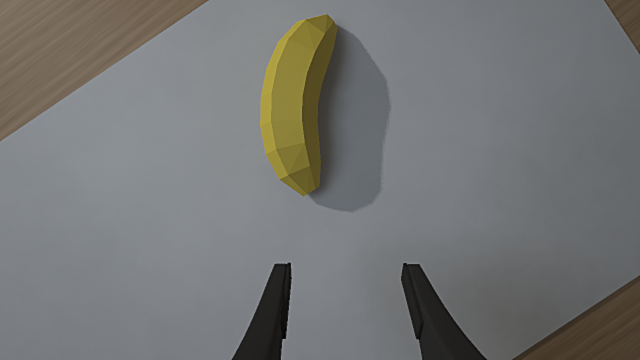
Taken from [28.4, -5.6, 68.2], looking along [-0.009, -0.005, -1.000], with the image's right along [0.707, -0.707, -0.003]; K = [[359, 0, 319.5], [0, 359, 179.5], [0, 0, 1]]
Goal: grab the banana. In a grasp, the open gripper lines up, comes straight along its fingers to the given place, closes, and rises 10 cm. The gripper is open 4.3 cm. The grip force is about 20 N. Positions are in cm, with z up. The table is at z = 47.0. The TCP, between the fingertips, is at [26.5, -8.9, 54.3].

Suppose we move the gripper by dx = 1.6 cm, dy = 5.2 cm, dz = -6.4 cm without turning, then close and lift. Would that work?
Yes

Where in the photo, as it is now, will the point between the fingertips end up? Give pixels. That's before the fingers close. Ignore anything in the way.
[294, 155]

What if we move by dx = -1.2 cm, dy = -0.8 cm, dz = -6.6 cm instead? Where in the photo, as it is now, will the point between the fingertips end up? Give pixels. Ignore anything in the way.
[333, 265]

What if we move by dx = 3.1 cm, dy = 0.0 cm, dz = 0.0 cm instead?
[403, 213]

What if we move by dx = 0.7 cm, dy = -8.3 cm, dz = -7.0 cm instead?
[446, 330]

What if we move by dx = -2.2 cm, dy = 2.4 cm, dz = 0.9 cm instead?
[259, 271]
